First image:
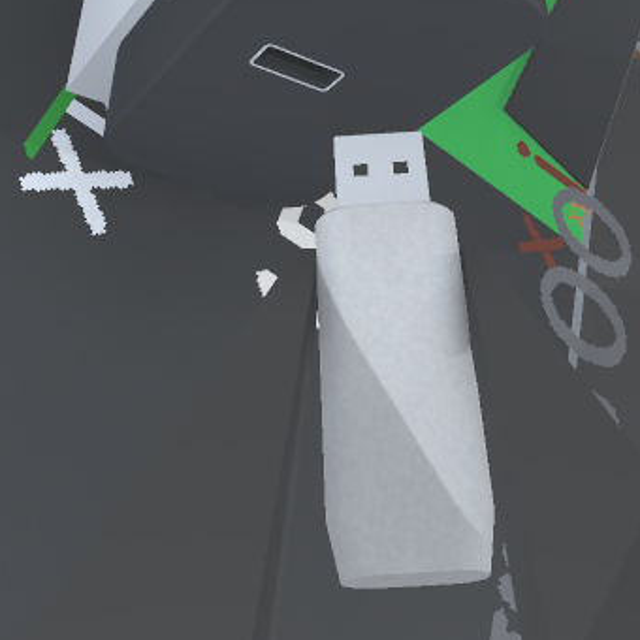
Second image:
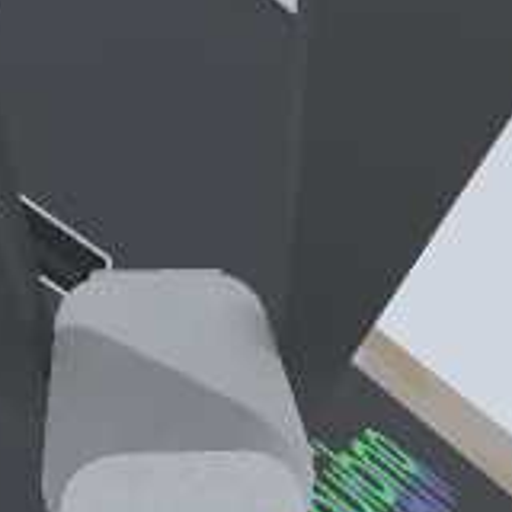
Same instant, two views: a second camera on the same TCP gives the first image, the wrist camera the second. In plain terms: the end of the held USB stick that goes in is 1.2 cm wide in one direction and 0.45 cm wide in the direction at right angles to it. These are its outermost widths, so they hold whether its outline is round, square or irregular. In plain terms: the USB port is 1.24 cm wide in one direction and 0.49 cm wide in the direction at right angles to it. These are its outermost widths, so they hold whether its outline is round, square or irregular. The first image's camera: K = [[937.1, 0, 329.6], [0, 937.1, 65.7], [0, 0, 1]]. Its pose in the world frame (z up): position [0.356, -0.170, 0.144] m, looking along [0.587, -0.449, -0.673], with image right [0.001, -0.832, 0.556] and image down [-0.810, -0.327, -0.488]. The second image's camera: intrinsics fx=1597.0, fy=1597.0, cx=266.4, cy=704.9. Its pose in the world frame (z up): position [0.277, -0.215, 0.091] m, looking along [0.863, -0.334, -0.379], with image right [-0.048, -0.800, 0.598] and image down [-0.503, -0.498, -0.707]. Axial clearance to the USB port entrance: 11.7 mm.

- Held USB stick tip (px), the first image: [377, 141]
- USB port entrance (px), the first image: [297, 68]
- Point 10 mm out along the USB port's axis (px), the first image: [296, 127]
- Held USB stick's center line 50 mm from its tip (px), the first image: [412, 542]
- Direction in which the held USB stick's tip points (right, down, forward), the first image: [-0.04, -0.80, 0.60]
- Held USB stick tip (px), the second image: [156, 293]
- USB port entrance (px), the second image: [42, 245]
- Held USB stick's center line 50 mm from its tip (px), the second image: [180, 495]
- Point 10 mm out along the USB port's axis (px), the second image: [34, 273]
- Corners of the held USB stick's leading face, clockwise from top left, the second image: [89, 270], [221, 267], [222, 316], [92, 319]
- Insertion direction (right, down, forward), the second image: [-0.05, -0.50, 0.86]
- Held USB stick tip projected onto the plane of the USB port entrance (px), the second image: [158, 260]
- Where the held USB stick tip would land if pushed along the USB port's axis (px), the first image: [375, 72]

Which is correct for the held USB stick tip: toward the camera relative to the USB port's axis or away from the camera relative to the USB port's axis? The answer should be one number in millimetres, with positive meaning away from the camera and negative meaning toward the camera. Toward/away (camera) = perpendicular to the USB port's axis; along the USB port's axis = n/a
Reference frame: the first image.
1.1

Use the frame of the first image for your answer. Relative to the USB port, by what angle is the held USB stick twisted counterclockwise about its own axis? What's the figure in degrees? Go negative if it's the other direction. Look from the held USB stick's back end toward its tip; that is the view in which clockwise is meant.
37

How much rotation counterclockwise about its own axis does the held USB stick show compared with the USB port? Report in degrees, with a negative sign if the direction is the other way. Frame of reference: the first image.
37

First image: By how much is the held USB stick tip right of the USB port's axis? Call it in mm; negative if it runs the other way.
11.2

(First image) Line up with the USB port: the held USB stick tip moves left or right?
Left

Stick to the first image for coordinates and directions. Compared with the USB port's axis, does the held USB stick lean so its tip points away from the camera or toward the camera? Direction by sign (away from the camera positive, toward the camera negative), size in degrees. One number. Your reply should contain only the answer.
1

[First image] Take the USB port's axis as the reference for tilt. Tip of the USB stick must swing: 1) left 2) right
2

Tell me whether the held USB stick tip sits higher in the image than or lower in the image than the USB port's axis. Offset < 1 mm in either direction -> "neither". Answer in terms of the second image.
Lower
